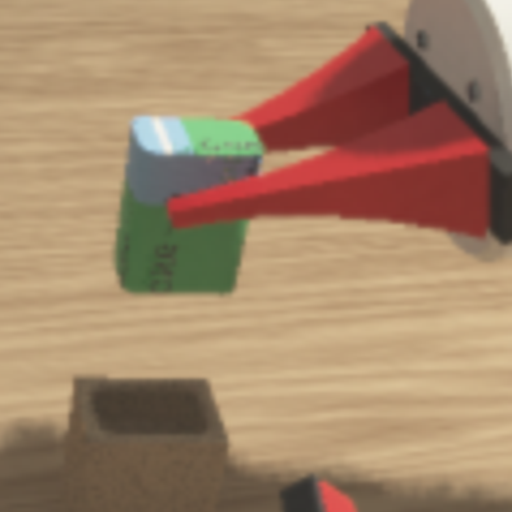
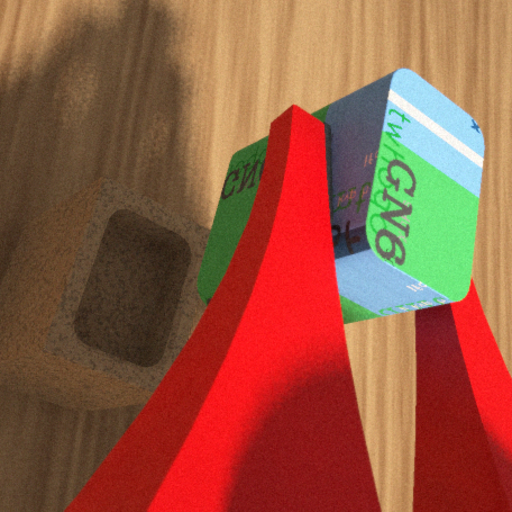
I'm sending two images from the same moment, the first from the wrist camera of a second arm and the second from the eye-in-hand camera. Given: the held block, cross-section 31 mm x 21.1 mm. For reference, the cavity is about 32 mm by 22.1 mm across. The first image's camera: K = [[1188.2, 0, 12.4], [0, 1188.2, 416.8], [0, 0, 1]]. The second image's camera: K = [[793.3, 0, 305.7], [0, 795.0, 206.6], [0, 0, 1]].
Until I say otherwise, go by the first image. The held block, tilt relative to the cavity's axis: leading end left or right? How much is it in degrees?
0°

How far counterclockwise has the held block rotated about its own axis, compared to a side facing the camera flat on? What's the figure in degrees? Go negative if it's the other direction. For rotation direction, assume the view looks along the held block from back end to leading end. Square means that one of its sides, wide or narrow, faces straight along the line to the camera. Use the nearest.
15

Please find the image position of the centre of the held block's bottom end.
(173, 274)

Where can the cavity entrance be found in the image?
(149, 408)

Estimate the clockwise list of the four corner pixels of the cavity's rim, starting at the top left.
(90, 385), (195, 386), (211, 431), (101, 431)

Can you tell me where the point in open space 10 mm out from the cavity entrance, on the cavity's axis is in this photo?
(154, 380)

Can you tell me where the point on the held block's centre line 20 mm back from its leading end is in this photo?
(184, 207)

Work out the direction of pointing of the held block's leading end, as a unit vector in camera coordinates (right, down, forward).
[-0.07, 0.80, 0.60]

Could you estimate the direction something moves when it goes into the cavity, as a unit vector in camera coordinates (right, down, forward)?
[-0.07, 0.79, 0.61]

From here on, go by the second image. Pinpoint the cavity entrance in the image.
(138, 285)

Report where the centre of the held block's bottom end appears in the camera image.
(261, 241)

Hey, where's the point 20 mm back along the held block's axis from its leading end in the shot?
(336, 215)

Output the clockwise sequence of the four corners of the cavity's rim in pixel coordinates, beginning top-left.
(117, 200), (198, 242), (161, 372), (70, 336)

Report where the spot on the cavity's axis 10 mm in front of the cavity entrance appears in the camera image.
(162, 277)

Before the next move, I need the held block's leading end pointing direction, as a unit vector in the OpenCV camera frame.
[-0.64, 0.24, 0.72]

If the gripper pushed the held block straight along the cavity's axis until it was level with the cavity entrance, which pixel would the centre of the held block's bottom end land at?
(138, 286)

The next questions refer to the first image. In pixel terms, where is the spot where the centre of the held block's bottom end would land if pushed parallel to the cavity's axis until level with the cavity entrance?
(150, 408)
